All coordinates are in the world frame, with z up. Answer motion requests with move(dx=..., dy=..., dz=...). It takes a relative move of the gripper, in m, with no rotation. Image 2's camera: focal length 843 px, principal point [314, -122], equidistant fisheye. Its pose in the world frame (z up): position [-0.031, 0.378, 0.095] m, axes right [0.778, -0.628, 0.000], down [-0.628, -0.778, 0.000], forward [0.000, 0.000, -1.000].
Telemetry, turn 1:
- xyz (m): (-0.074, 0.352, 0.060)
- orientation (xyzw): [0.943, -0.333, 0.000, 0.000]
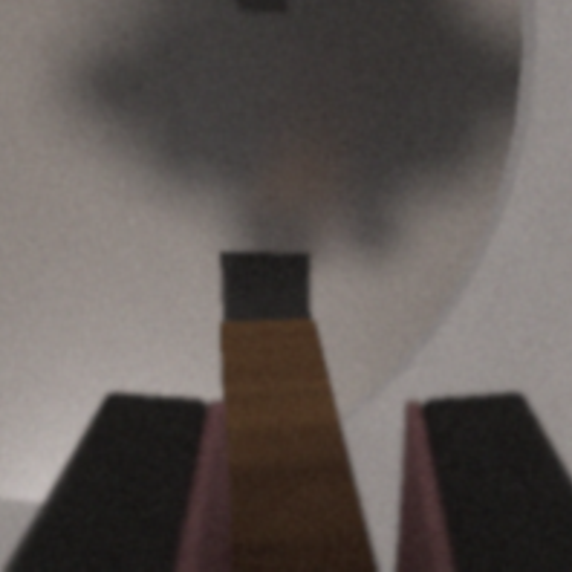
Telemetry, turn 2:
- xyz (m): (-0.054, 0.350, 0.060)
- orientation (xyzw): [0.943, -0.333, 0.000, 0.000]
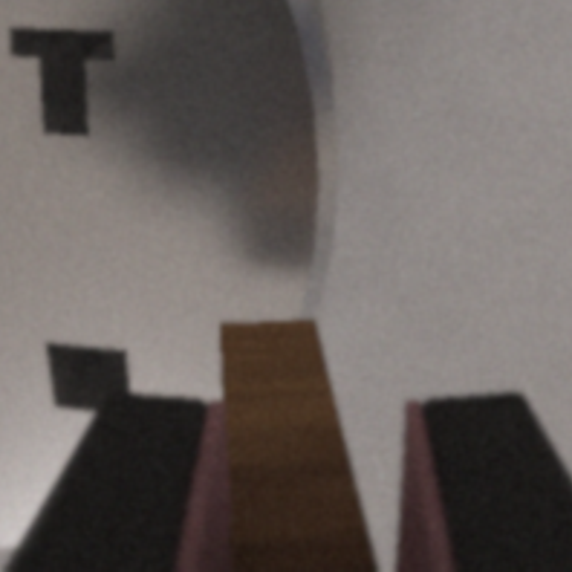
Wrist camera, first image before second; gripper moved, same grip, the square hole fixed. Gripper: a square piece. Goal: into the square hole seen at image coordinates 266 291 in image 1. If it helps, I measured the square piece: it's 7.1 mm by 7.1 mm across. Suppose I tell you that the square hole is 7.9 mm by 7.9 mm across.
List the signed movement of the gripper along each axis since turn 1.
(0.020, -0.002, 0.000)

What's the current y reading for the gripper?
0.350 m
